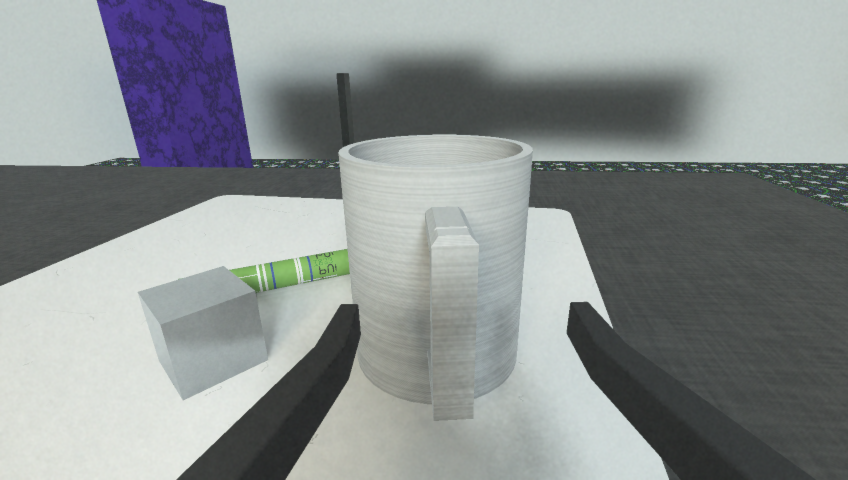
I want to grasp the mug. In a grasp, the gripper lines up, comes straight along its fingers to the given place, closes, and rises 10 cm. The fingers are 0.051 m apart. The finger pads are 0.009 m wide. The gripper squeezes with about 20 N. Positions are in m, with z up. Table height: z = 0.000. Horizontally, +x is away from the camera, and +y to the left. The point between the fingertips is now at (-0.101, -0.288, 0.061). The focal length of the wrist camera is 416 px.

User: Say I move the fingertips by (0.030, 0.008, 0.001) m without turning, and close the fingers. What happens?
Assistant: It's held firmly, and lifts cleanly.

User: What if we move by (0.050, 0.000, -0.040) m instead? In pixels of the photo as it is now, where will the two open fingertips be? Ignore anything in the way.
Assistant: (385, 337) and (515, 336)

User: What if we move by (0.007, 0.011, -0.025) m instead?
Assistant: (329, 382) and (509, 381)
